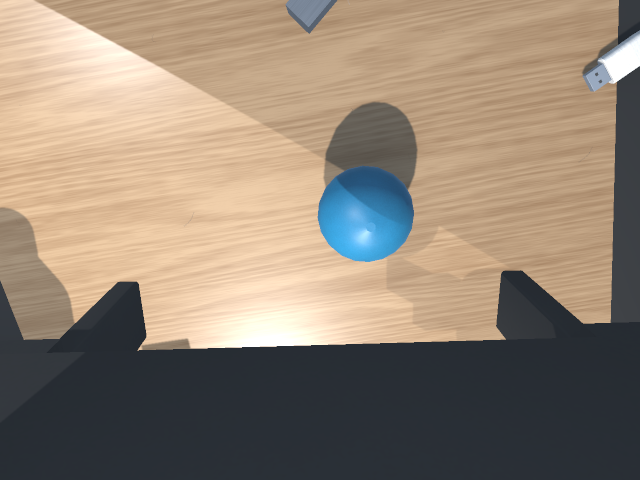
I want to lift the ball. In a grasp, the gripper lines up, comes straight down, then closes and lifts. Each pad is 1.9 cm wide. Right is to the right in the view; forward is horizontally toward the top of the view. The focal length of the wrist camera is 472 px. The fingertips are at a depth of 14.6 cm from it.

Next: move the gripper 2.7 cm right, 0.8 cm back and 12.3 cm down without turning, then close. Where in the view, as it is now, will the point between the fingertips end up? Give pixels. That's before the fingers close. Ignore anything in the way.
(365, 221)

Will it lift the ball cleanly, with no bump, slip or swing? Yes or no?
No
